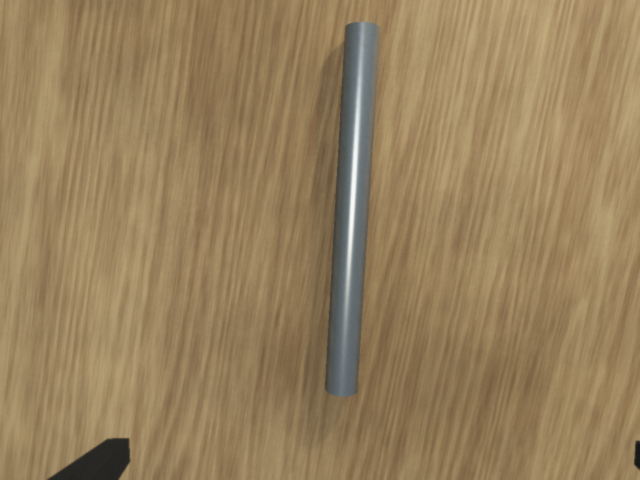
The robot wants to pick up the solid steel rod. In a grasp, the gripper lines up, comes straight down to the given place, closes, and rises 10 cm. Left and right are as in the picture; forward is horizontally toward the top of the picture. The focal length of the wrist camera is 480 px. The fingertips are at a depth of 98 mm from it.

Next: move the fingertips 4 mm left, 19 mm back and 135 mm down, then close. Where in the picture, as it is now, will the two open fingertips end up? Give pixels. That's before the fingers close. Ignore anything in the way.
[238, 338] and [448, 338]

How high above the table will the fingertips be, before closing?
22 mm

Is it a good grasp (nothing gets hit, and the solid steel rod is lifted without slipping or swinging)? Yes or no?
No

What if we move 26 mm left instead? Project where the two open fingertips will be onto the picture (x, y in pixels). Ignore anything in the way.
[5, 448] and [505, 451]

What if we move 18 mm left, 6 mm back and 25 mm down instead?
[100, 421] and [498, 422]
